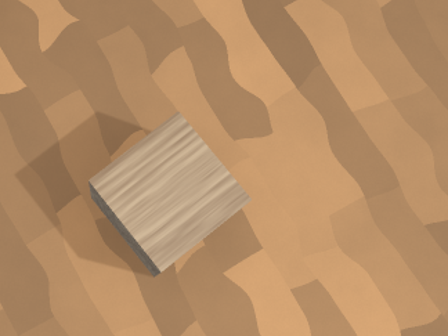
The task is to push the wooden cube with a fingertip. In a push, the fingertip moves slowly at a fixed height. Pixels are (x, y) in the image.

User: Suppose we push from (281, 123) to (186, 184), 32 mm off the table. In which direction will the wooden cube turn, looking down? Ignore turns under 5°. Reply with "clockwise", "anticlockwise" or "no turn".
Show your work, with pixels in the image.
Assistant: In the image, it goes mostly left.
The center of mass is at (165, 198).
The push's line passes through the center of mass.
Pushing left, through the center of mass, slides it with almost no turn.
Answer: no turn
